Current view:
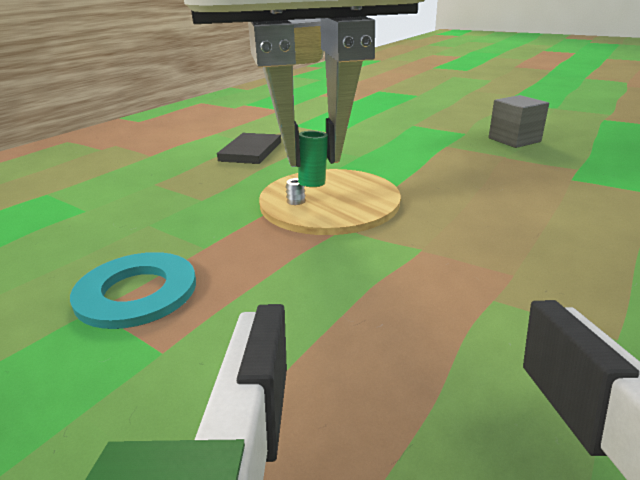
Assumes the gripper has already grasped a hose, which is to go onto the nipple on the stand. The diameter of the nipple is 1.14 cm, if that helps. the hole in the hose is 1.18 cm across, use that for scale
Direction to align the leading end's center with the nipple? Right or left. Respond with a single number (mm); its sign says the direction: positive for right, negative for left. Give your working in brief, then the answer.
Leading end at [311, 182], nipple at [295, 181]
Gap along the axis ≈ 1.7 mm
Pushed straight on, it lands at [311, 185]
Its miss has a component of 16.6 px right
Scale that way ≈ 1.79 px/mm
Offset = 16.6 / 1.79 = 9.3 mm
Final answer: -9.3

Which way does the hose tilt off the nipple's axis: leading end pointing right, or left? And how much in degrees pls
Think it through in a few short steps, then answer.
Leading end at [311, 182]
20 mm back along its center line: [312, 147]
If it were straight, that would be at [310, 147]
The difference has a component of 2.8 px right
At about 1.89 px/mm, that's 2.8 / 1.89 = 1.5 mm
Its top leans asin(1.5 / 20) = 4° that way, so its leading end points left
Final answer: Left, 4 deg

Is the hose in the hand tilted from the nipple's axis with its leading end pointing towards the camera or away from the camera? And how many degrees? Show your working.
Leading end at [311, 182]
20 mm back along its center line: [312, 147]
If it were straight, that would be at [310, 147]
The difference has a component of 0.5 px away from the camera
At about 0.62 px/mm, that's 0.5 / 0.62 = 0.8 mm
Its top leans asin(0.8 / 20) = 2° that way, so its leading end points towards the camera
Final answer: Towards, 2 deg

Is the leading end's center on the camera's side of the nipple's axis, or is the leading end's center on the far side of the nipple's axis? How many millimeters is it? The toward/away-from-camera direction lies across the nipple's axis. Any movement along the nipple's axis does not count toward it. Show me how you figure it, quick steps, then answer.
Leading end at [311, 182], nipple at [295, 181]
Gap along the axis ≈ 1.7 mm
Pushed straight on, it lands at [311, 185]
Its miss has a component of 4.8 px towards the camera
Scale that way ≈ 0.7 px/mm
Offset = 4.8 / 0.7 = 6.9 mm
Final answer: Camera's side, 6.9 mm
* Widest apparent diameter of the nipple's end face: 16 px
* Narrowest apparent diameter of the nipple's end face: 6 px
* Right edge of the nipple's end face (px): [302, 181]
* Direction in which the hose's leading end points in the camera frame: [-0.05, 0.88, 0.47]
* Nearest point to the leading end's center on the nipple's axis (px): [294, 178]
